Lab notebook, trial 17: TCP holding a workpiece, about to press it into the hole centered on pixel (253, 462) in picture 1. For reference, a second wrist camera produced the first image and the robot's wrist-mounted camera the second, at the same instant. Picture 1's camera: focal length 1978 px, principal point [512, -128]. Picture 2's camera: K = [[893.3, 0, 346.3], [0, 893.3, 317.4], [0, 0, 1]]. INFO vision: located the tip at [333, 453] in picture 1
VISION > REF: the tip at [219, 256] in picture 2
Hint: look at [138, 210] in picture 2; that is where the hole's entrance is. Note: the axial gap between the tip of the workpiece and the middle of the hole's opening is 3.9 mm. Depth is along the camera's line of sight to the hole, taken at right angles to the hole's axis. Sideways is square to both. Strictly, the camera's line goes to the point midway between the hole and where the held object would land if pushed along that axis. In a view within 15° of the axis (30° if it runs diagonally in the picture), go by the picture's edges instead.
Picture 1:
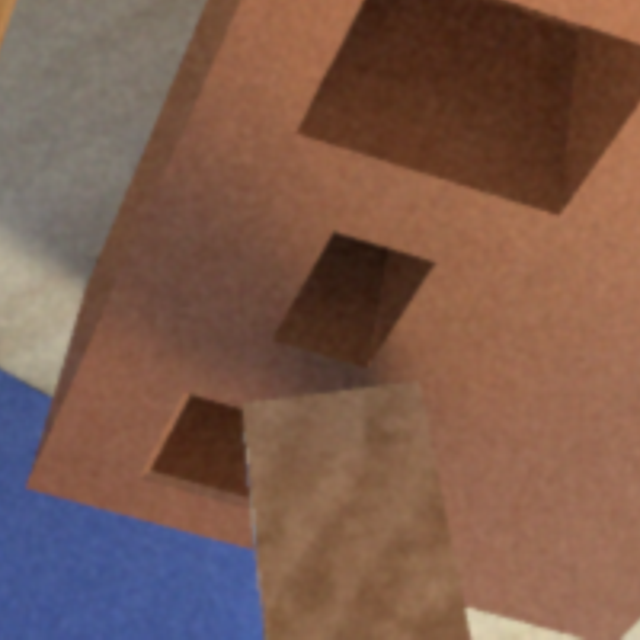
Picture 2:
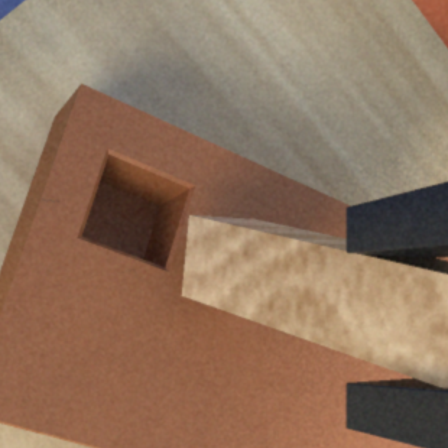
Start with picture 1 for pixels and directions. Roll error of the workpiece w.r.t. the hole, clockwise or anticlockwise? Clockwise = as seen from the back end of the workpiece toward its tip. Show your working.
Across its tip, its midline runs from [247, 465] to [419, 441]
Matched to the hole, that would run from [250, 444] to [414, 461]
So it's rolled about 19° anticlockwise
Answer: Anticlockwise
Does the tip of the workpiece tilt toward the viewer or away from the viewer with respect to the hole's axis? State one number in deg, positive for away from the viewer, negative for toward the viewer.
15
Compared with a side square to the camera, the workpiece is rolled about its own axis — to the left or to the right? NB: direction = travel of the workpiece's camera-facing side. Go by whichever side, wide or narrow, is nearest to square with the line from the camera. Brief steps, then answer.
Across its tip, its midline runs from [247, 465] to [419, 441]
Square to the camera, that would run from [247, 469] to [419, 437]
So it's rolled about 4° to the right
Answer: Right
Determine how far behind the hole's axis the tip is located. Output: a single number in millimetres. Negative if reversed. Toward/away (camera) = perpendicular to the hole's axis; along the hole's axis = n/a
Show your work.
Picture 1: tip at [333, 453], hole at [253, 462]
Picture 2: tip at [219, 256], hole at [138, 210]
Let g be the gap along the axis, d the offset away from picture 1's camera, and s the offset to the right in picture 1
s ≈ 4.9 mm
In picture 1 it looks -1.4 mm out along the axis: 0.89 g + 0.46 d - 0.01 s = -1.4
In picture 2 it looks 5.7 mm out along the axis: 0.34 g - 0.71 d - 0.61 s = 5.7
Solving: g = 3.9 mm, d = -10.4 mm
Answer: -10.4
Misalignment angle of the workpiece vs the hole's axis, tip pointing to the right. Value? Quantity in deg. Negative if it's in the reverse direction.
-14
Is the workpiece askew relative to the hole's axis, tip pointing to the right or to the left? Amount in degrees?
14° left
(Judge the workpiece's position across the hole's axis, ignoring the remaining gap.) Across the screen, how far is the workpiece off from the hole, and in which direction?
4.9 mm to the right
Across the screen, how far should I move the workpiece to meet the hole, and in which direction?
4.9 mm to the left
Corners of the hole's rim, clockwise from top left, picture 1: [190, 398], [363, 447], [311, 522], [147, 477]
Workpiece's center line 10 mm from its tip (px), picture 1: [354, 588]
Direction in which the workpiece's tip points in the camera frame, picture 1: [-0.19, -0.53, 0.83]
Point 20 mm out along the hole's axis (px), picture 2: [190, 179]
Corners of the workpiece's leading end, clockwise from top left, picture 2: [189, 215], [255, 219], [247, 295], [181, 295]
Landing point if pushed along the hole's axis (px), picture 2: [208, 260]
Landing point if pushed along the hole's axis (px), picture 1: [344, 396]
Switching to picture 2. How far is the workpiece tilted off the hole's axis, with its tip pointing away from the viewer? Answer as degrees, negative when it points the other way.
-5
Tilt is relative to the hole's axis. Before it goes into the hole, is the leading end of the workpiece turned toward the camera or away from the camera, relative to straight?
toward
